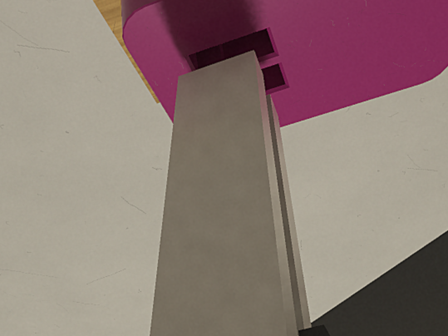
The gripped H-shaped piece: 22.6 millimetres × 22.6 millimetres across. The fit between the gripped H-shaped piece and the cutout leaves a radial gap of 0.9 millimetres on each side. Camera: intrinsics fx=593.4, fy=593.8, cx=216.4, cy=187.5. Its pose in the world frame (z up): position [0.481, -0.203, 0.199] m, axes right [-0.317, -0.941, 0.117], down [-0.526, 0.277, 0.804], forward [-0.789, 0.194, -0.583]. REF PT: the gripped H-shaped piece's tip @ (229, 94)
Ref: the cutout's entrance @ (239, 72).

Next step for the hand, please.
Swing the gripped H-shaped piece's tail end 4° right and 17° to the far side, pivoting on its leading end. Shift the gripped H-shaped piece 4 mm right and 4 mm to the far side. Then guide it straight in.

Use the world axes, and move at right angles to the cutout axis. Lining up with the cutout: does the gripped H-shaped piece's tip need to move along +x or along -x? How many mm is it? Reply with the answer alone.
4 mm -x

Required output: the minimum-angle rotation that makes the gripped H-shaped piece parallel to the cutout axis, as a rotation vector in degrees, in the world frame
[1, -18, 0]

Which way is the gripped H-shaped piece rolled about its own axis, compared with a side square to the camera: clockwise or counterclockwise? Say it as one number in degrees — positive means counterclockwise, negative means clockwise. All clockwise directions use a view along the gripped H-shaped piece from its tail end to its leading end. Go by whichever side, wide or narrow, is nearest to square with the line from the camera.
18

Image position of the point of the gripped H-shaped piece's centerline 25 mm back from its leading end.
(231, 141)

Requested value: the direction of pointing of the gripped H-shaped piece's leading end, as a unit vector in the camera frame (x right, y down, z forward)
[0.00, -0.61, 0.79]

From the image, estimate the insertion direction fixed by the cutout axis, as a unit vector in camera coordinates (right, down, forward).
[-0.12, -0.80, 0.58]

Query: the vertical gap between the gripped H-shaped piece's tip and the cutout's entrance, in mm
12

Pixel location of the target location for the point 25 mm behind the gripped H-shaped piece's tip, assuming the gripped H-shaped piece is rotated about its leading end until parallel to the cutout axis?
(241, 161)

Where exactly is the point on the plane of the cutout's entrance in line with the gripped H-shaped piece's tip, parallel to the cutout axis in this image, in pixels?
(224, 66)
